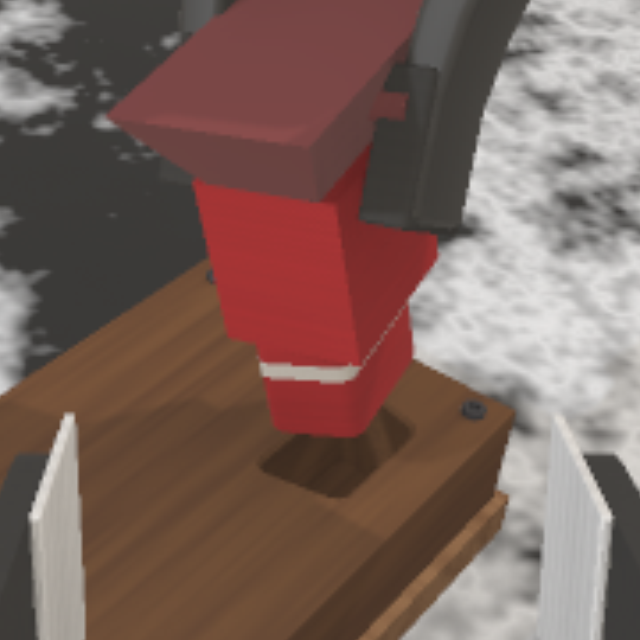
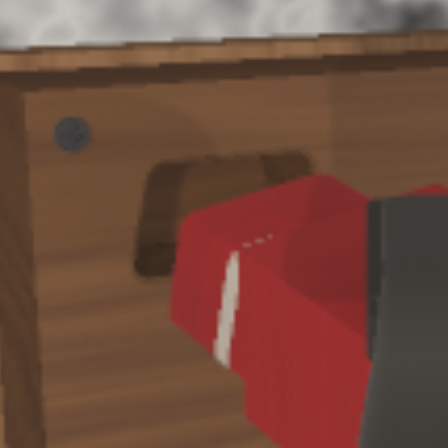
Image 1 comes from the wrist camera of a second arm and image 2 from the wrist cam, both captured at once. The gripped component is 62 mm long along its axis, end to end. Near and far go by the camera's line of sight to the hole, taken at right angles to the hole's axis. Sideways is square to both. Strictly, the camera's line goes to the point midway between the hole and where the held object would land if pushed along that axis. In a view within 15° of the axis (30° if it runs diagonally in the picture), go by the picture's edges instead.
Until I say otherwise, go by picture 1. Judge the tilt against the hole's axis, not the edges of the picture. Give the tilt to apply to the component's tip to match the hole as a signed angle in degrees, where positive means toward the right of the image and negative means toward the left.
-14°

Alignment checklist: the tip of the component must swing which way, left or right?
left

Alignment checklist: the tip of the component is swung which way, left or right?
right

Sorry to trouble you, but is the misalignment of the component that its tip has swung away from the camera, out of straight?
Yes

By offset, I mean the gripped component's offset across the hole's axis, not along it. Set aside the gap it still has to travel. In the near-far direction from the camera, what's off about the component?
It's too far from the camera.

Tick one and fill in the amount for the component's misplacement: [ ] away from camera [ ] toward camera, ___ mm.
Away from camera, 1.9 mm

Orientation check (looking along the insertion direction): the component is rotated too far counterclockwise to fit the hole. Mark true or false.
True
